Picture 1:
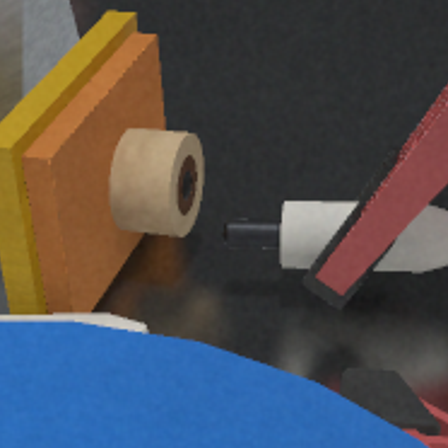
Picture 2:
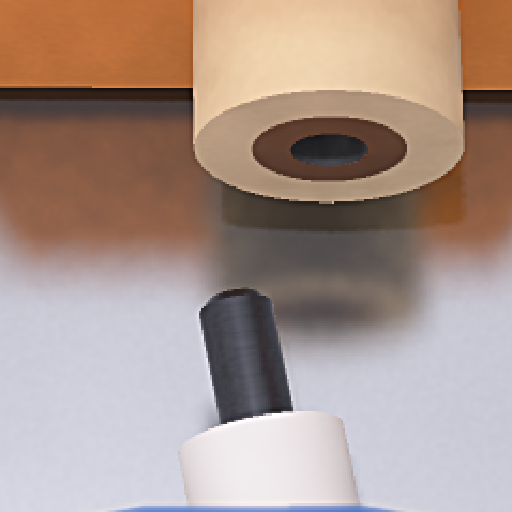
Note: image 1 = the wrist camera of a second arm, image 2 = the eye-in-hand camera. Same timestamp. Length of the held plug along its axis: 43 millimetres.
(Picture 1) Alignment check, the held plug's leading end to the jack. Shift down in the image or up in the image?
Up
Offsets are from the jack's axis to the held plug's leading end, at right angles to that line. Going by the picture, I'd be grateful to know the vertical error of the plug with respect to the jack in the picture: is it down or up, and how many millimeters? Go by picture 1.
Down, 8.1 mm
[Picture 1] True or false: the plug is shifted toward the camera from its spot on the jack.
True
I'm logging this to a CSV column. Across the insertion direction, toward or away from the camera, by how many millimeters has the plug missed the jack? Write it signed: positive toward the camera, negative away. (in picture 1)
3.4
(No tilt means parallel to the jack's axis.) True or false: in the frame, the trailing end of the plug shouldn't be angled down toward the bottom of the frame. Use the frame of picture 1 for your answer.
False
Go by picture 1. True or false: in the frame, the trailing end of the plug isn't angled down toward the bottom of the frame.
True
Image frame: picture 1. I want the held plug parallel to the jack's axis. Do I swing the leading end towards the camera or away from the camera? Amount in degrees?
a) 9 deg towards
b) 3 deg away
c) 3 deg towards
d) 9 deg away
d
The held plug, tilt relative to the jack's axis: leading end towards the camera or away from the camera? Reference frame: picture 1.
Towards
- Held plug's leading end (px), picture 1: (224, 232)
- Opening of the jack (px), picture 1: (187, 185)
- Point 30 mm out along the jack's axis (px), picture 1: (341, 201)
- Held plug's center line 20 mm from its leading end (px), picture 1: (333, 235)
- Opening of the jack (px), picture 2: (329, 149)
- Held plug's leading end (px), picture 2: (233, 298)
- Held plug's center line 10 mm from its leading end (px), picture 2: (258, 426)
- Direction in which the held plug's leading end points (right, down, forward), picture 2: [-0.20, -0.96, 0.19]
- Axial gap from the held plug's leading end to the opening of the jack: 9.6 mm
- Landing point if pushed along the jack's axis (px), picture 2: (232, 176)
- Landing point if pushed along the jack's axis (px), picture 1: (176, 227)
